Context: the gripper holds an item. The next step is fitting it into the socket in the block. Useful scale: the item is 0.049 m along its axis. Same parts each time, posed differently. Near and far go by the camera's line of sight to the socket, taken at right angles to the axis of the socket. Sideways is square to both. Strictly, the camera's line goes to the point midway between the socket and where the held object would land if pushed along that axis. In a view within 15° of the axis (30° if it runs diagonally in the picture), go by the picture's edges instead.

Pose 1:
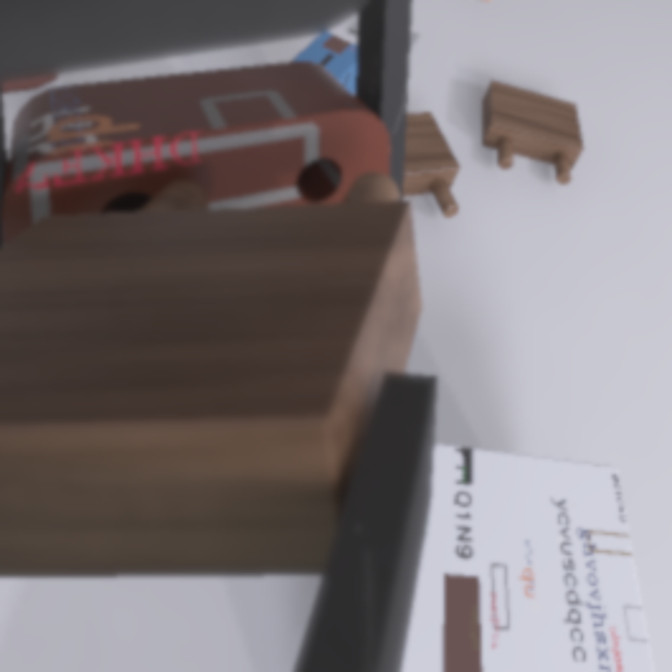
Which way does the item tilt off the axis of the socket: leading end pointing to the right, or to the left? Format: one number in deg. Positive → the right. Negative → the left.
32

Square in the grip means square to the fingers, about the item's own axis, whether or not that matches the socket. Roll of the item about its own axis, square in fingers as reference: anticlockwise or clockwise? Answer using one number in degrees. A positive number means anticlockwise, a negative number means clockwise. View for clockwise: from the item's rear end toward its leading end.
8

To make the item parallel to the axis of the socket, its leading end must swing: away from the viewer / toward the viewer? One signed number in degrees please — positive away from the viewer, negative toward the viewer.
-15

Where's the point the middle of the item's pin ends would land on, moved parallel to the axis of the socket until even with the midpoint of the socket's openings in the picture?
[261, 165]

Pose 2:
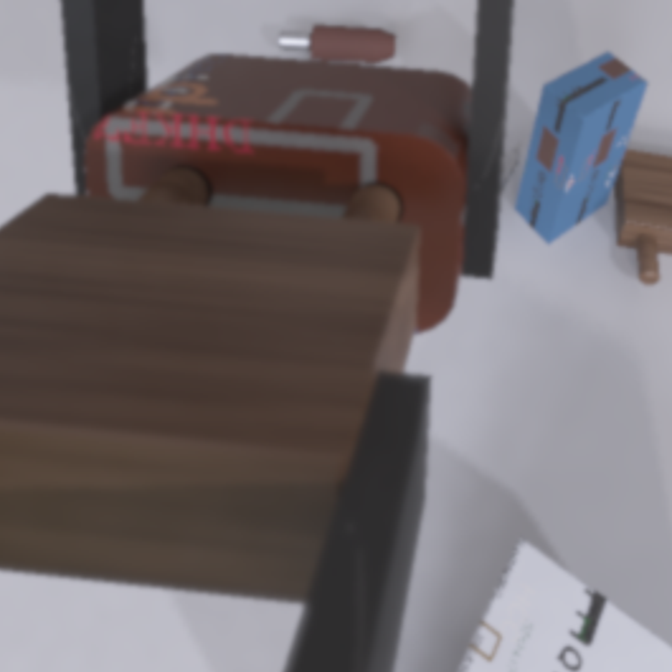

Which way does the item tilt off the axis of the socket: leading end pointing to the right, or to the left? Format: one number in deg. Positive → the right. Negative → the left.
0

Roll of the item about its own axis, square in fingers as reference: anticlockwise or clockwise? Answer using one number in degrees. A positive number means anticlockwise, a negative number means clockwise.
0

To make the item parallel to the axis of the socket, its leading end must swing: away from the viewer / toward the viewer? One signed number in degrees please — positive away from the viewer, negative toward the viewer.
0

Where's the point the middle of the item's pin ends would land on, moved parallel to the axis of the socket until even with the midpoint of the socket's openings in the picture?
[280, 196]

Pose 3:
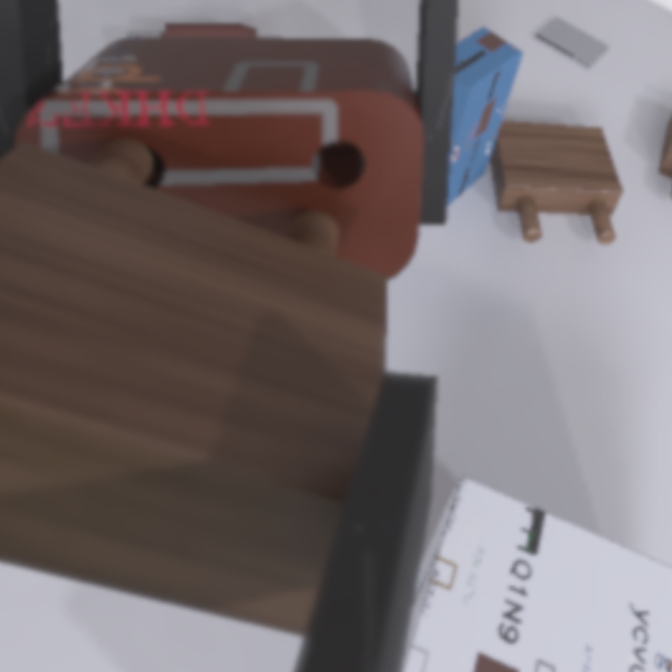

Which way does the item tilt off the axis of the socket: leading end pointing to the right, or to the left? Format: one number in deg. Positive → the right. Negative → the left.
3

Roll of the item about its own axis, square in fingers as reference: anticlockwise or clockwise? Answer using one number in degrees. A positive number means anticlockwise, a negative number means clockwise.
-24

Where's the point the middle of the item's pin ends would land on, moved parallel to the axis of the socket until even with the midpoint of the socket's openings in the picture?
[224, 194]

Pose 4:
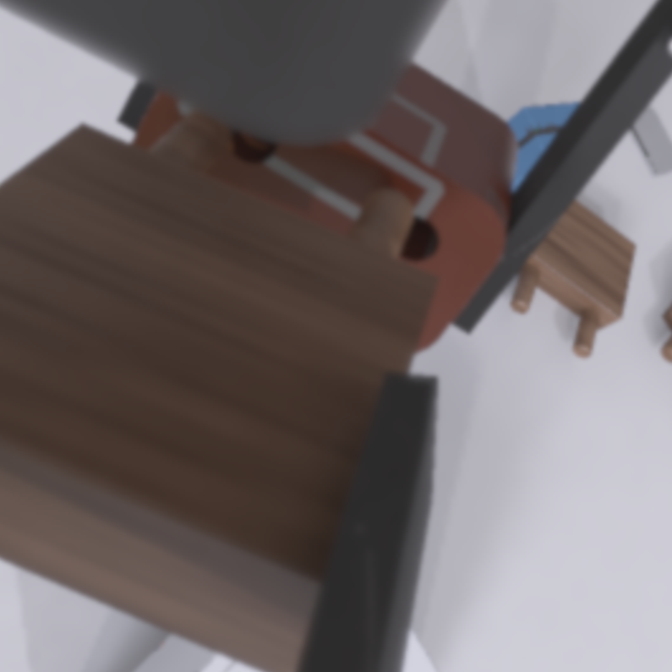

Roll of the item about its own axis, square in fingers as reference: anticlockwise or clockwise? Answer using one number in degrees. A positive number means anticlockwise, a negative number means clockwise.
-19

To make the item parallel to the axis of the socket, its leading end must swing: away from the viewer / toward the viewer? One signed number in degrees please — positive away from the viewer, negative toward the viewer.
6

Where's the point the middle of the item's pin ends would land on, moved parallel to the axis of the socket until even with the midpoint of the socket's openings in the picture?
[307, 157]

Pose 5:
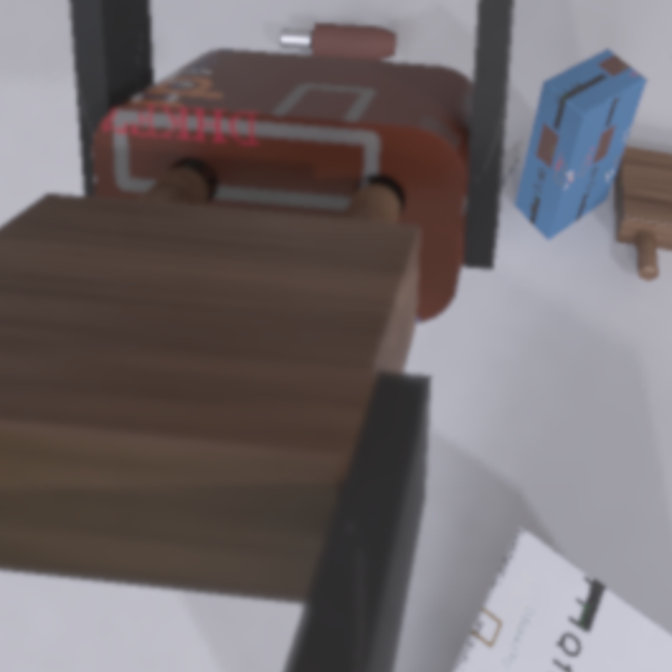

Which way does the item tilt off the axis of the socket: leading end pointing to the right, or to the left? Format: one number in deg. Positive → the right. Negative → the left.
0

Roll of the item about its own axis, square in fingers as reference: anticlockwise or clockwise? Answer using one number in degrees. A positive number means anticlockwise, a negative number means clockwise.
0

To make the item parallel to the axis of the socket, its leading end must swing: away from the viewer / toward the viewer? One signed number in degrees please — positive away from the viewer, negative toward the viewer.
0

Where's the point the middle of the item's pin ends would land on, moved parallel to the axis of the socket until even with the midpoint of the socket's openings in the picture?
[285, 189]

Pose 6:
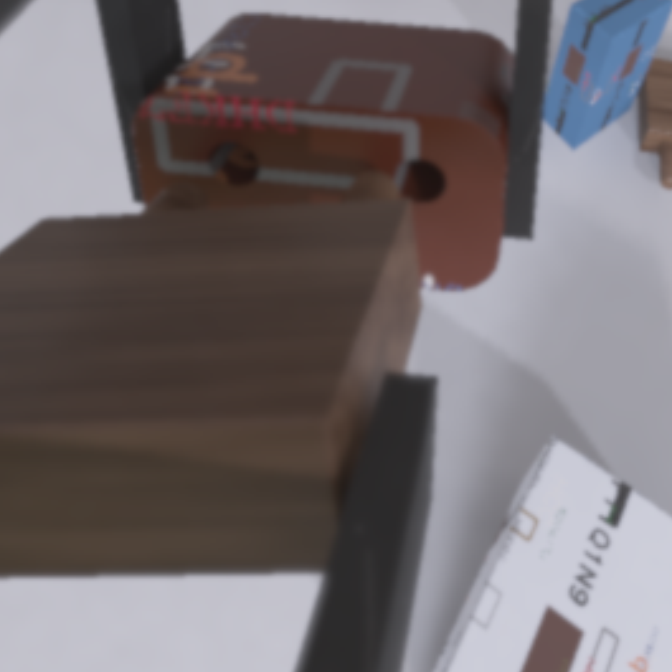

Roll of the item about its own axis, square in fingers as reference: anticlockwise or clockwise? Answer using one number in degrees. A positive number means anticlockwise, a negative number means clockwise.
9

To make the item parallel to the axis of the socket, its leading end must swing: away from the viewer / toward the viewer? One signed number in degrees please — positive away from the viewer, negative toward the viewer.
-10

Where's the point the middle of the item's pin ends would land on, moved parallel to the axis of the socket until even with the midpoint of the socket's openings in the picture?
[289, 181]

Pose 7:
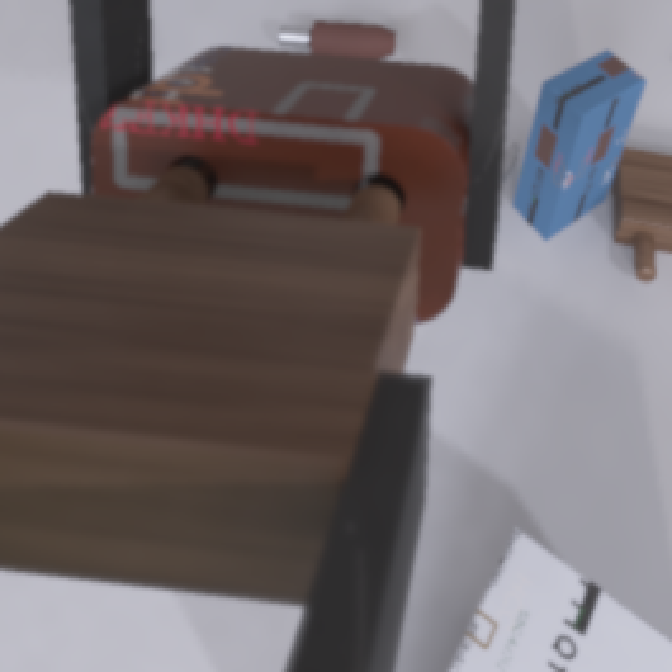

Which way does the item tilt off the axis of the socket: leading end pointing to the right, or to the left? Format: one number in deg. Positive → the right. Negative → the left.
0

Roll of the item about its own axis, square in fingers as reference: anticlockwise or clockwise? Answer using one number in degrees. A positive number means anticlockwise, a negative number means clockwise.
-1

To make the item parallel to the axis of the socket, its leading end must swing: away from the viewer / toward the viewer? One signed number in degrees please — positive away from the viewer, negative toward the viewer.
0

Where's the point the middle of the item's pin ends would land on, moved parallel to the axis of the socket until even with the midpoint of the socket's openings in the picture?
[284, 191]

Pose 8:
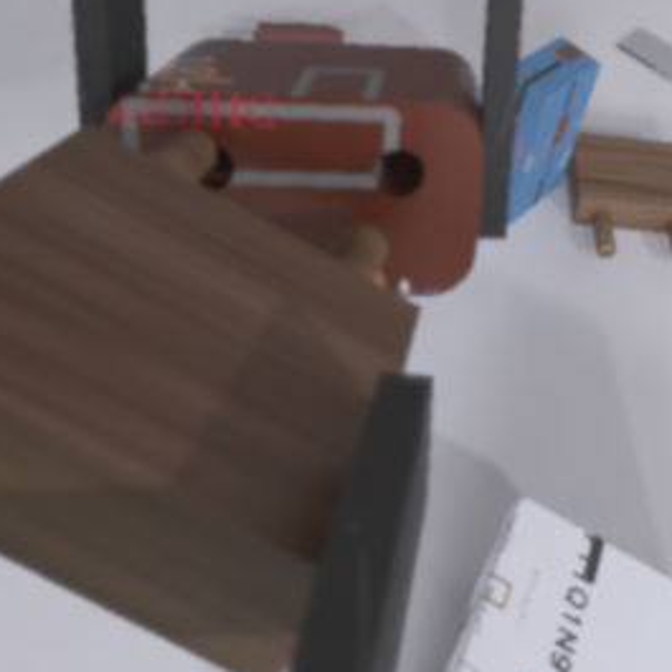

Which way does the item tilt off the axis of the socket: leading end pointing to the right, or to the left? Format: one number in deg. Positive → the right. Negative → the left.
6

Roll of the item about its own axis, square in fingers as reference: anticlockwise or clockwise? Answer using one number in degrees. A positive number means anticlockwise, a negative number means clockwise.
-26

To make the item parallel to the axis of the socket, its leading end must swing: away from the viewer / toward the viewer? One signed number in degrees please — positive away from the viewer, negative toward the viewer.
3

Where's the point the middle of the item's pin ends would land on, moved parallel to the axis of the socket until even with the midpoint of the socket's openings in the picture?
[284, 187]
